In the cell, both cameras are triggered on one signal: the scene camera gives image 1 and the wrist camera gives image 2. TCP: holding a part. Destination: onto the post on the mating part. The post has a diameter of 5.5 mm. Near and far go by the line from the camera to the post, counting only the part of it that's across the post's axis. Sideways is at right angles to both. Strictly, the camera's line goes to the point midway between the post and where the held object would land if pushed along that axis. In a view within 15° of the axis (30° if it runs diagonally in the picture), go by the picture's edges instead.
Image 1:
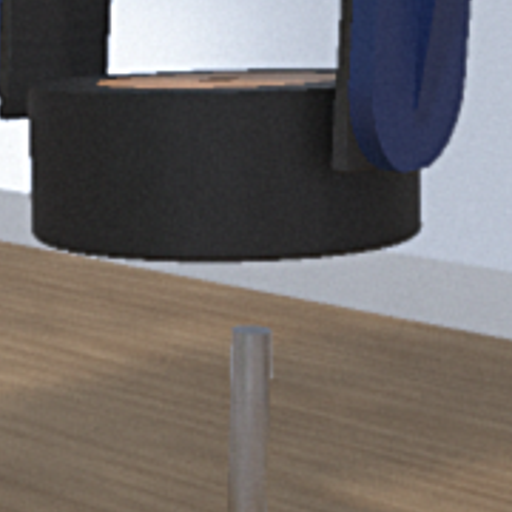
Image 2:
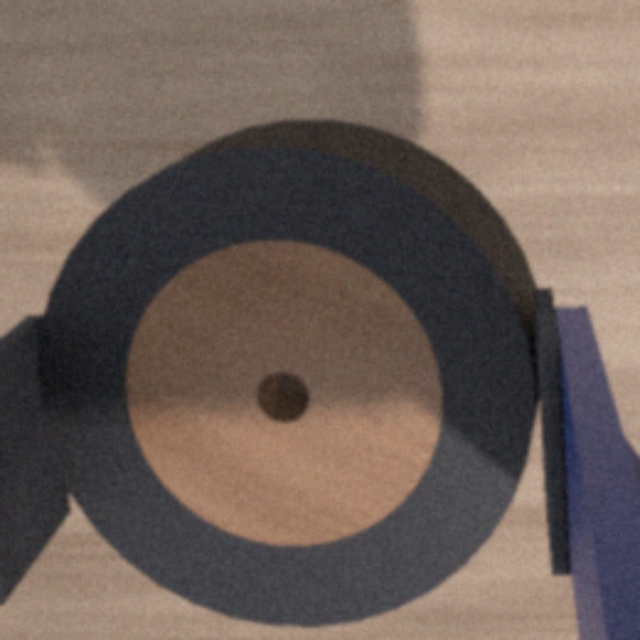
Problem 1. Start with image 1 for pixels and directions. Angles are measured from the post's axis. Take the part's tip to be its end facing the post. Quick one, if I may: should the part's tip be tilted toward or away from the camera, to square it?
Away
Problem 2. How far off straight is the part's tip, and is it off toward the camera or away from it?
2°, toward the camera
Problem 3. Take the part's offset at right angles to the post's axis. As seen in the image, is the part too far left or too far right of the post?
Too far left
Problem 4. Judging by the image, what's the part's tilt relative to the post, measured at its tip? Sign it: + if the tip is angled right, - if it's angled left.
3°
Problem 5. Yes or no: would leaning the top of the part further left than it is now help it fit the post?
no
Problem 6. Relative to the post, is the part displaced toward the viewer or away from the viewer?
Away from the viewer
